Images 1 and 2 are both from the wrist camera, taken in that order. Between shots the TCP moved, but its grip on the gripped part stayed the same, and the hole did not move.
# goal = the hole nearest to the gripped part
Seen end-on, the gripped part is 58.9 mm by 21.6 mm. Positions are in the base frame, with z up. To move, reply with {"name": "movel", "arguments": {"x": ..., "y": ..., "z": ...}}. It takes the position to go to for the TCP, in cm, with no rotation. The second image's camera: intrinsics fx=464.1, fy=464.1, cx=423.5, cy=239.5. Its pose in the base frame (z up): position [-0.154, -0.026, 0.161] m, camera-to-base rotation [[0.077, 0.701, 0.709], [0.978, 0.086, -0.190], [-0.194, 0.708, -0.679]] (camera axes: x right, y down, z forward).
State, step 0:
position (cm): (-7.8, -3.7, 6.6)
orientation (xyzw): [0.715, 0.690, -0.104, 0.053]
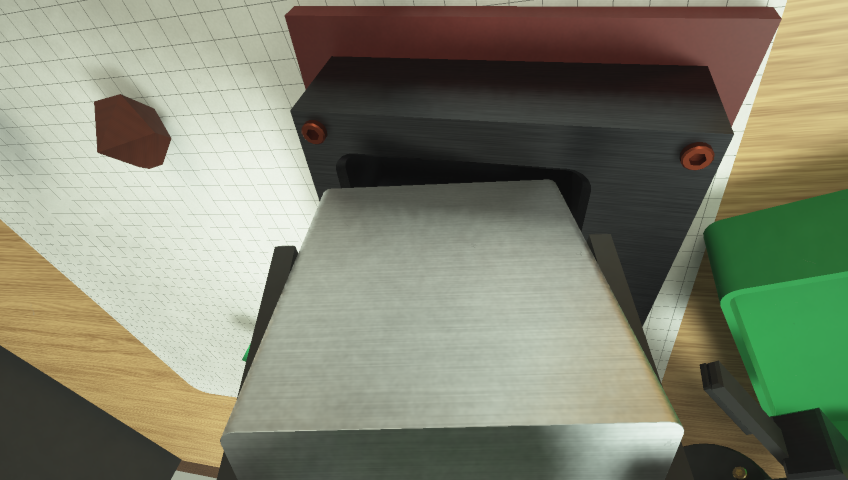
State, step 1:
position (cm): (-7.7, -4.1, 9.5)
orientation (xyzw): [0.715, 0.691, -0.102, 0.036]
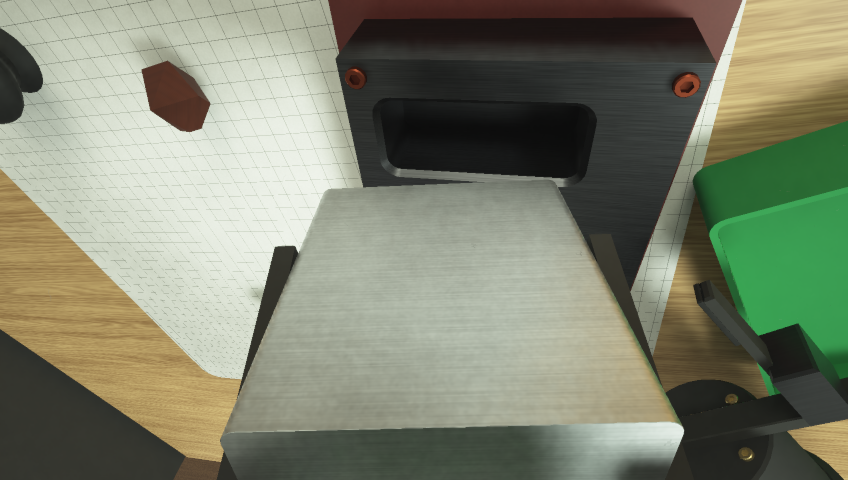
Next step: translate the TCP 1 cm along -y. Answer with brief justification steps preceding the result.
Now at (-7.7, -4.1, 9.5)
Move by (0.0, -1.0, 0.0)
x: -7.7 + 0.0 = -7.7
y: -4.1 - 1.0 = -5.1
z: 9.5 + 0.0 = 9.5
Final answer: {"name": "movel", "arguments": {"x": -7.7, "y": -5.1, "z": 9.5}}
